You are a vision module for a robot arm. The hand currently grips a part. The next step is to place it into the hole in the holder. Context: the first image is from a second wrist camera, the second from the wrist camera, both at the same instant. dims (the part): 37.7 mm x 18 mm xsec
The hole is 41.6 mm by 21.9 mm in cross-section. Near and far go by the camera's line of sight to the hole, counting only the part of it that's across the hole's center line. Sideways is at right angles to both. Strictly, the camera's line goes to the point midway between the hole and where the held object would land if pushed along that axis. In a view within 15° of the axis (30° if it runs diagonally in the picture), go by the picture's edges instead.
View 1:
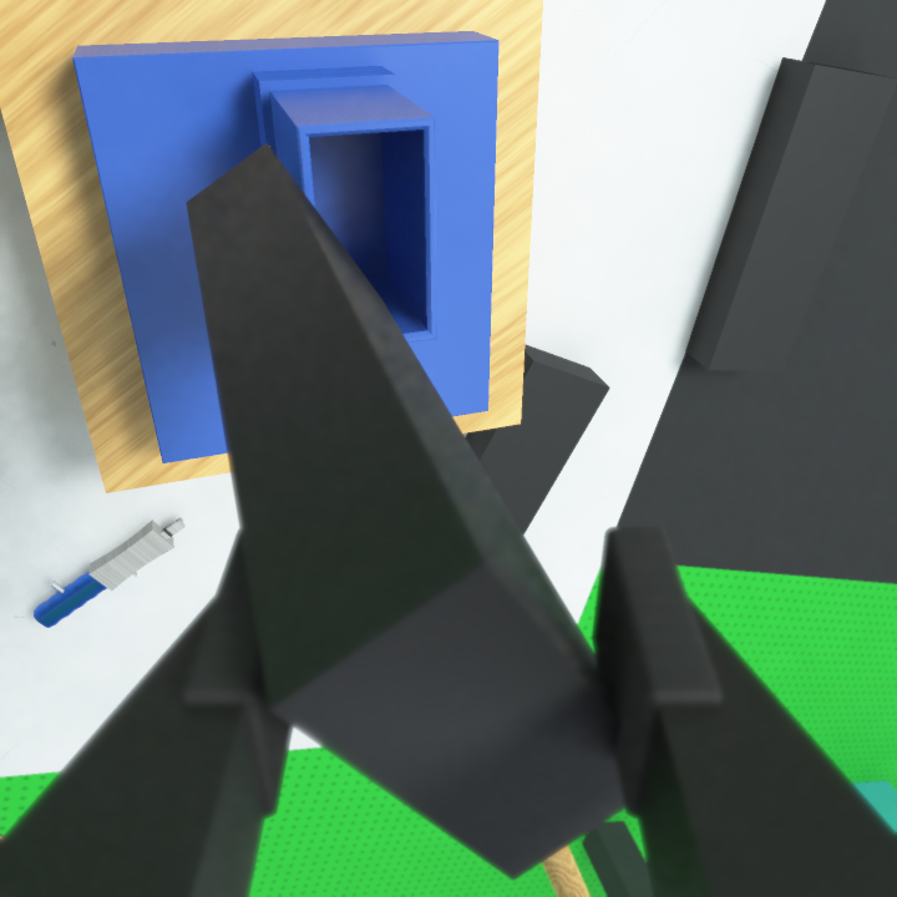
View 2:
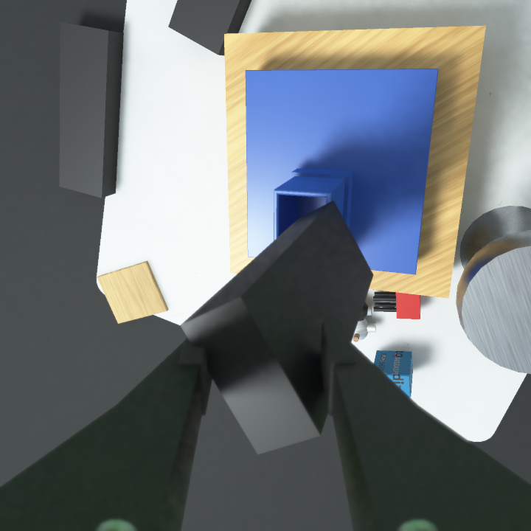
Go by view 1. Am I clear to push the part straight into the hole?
Not yet. Roll the part 31° clockwise, as seen from its back end. Move the part 15.1 mm right and 7.5 mm farther from the camera. Then slide it straight in.
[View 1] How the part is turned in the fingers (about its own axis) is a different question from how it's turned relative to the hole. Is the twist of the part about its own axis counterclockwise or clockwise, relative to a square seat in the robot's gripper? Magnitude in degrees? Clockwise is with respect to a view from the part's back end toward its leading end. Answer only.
31° counterclockwise
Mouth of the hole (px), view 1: (373,243)
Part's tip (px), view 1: (290,253)
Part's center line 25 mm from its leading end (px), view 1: (312,306)
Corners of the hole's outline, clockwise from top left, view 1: (309,138), (425,130), (428,332), (327,345)
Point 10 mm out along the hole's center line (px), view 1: (385,260)
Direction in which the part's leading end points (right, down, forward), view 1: [-0.30, -0.53, 0.79]
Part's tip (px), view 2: (335,246)
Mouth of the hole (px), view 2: (300,240)
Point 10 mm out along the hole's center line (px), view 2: (295,247)
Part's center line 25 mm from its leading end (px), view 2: (325,263)
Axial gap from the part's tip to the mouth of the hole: 2.0 mm
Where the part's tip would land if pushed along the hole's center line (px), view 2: (336,245)
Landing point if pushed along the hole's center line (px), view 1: (288,250)
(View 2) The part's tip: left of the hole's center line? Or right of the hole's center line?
Right
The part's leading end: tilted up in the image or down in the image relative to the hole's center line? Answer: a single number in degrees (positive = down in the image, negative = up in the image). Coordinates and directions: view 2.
1
